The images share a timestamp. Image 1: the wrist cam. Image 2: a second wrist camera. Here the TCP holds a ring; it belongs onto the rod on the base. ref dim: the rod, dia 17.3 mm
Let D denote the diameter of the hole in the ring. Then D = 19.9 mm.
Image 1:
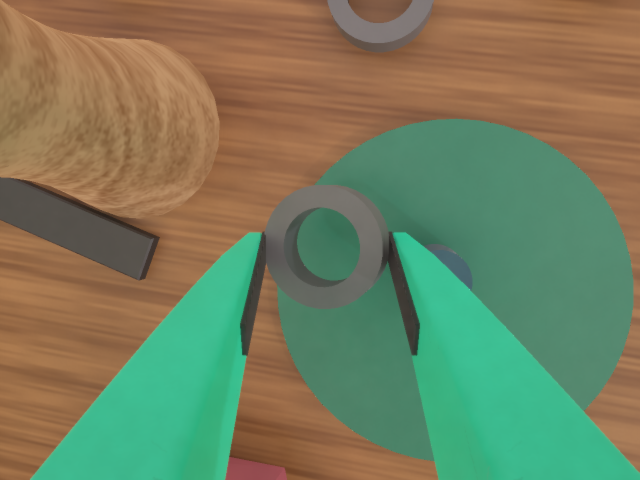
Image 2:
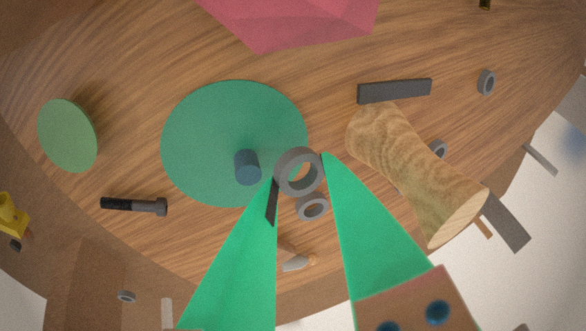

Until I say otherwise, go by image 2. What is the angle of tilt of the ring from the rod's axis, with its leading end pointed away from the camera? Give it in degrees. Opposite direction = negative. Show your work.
Leading end at (296, 168)
10 mm back along its center line: (303, 176)
If it were straight, that would be at (301, 178)
The difference has a component of 0.8 px towards the camera
At about 1.2 px/mm, that's 0.8 / 1.2 = 0.7 mm
Its rear end leans asin(0.7 / 10) = 4° that way, so its leading end points away from the camera
So: 4
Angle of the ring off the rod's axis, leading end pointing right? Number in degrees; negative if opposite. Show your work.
Leading end at (296, 168)
10 mm back along its center line: (303, 176)
If it were straight, that would be at (301, 178)
The difference has a component of 2.5 px right
At about 1.66 px/mm, that's 2.5 / 1.66 = 1.5 mm
Its rear end leans asin(1.5 / 10) = 9° that way, so its leading end points left
So: -9
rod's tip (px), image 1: (439, 281)
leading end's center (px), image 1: (332, 243)
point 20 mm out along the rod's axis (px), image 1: (446, 295)
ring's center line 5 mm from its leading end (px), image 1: (326, 245)
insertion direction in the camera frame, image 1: [0.14, -0.08, 0.99]
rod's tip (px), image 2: (248, 175)
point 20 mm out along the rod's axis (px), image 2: (253, 198)
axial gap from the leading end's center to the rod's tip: 5.4 mm
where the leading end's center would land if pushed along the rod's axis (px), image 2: (293, 163)
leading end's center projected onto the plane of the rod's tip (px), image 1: (334, 241)
